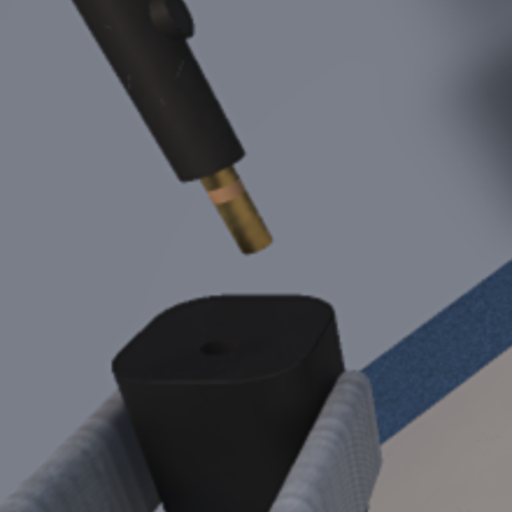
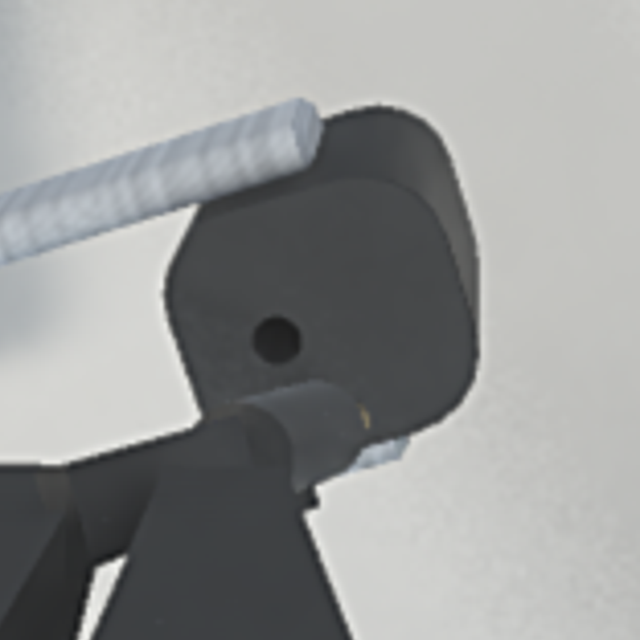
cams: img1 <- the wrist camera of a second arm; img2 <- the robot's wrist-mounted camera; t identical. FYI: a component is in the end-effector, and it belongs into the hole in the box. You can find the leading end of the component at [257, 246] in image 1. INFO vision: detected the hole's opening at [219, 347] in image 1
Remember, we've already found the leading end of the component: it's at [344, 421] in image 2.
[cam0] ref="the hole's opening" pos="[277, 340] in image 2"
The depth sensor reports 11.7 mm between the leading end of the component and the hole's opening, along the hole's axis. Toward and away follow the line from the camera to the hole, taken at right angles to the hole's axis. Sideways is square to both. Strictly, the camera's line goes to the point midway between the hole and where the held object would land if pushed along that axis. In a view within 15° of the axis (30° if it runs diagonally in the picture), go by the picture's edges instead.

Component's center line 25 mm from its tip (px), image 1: [140, 37]
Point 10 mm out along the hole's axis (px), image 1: [199, 274]
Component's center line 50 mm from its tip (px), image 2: [184, 478]
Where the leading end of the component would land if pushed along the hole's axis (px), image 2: [351, 382]
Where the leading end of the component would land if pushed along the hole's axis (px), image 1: [276, 329]
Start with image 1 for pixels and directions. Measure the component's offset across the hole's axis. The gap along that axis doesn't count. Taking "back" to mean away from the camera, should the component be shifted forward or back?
forward
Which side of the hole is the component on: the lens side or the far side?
the far side
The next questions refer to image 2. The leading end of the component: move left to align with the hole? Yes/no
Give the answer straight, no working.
Yes
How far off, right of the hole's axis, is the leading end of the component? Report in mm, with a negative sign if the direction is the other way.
8
